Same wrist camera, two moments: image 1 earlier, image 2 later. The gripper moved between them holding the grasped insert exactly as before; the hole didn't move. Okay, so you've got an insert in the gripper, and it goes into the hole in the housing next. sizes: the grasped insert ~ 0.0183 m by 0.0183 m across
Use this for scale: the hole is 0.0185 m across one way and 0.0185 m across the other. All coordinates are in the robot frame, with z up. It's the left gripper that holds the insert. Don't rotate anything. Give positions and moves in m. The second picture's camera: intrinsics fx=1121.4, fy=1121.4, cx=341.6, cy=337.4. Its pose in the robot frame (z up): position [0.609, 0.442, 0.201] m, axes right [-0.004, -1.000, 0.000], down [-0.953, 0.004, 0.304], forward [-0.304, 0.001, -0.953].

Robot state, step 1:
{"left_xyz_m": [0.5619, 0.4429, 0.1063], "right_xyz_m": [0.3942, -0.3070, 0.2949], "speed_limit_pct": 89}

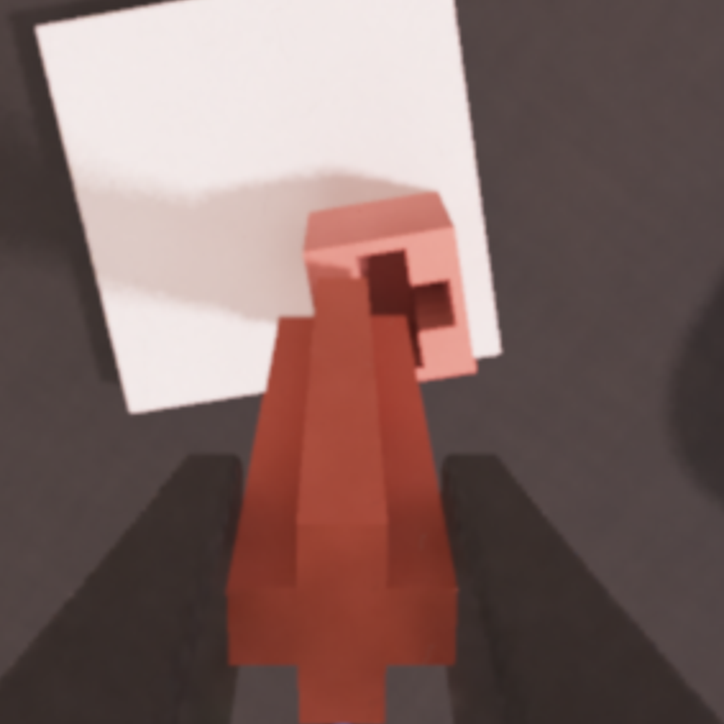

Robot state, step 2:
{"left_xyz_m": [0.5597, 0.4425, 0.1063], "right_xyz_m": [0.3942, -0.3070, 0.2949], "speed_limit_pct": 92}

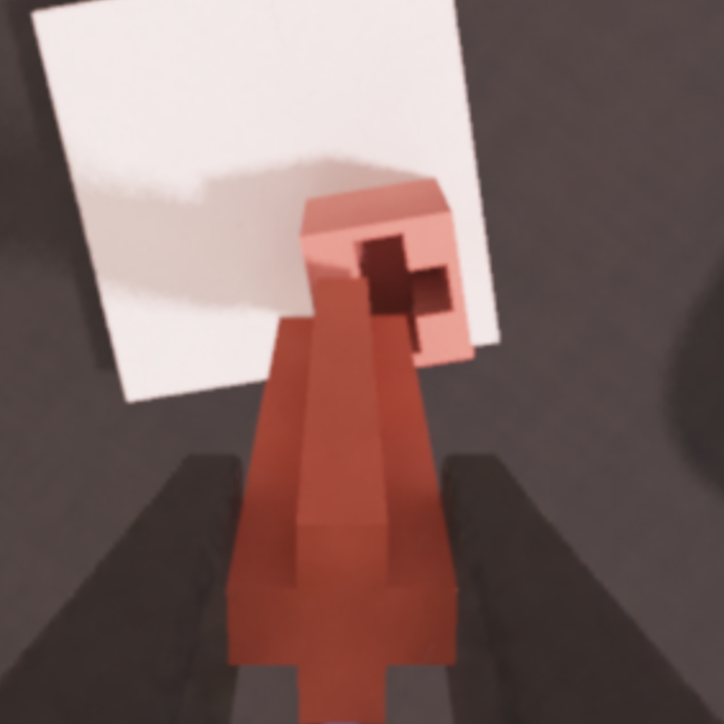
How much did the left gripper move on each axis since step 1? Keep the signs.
[-0.0022, -0.0004, 0.0000]
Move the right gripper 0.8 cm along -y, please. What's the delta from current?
[0.0000, -0.0080, 0.0000]
